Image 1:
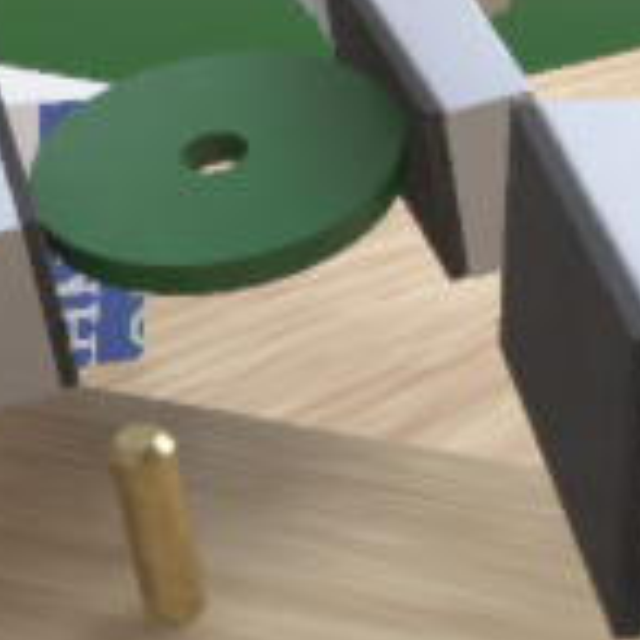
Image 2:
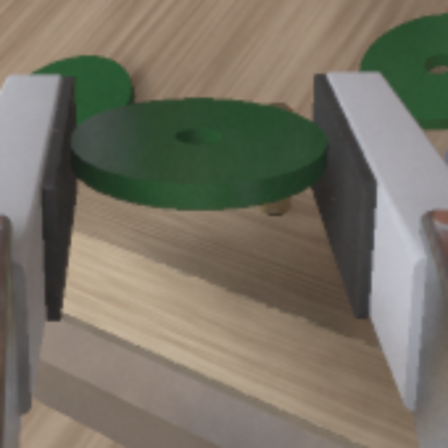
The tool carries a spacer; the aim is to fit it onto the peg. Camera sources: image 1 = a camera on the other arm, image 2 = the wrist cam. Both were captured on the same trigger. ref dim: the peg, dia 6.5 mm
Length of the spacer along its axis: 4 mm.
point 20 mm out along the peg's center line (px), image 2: [280, 4]

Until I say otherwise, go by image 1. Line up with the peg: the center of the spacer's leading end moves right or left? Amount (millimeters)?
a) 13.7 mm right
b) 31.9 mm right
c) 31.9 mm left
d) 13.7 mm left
d

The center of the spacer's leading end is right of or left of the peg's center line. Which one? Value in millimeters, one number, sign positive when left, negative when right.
-13.7
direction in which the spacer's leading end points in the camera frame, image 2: [0.01, 0.96, 0.26]
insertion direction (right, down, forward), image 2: [0.01, 0.95, 0.30]

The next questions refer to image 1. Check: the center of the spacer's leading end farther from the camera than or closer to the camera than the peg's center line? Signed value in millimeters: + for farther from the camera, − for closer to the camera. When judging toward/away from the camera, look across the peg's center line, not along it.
+36.2

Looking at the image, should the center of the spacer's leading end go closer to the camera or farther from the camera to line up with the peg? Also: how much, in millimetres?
36.2 mm closer
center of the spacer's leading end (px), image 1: [220, 183]
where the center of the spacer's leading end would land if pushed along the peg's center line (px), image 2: [198, 182]
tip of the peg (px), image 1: [136, 437]

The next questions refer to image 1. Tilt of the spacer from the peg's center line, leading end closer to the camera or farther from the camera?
farther

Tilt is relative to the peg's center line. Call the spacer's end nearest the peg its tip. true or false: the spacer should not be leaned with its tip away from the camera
true
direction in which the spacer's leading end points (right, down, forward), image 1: [0.18, 0.85, 0.50]
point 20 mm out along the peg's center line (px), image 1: [96, 265]
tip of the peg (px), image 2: [277, 106]
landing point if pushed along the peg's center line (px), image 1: [225, 211]
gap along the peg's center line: 3.7 mm
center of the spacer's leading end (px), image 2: [198, 161]
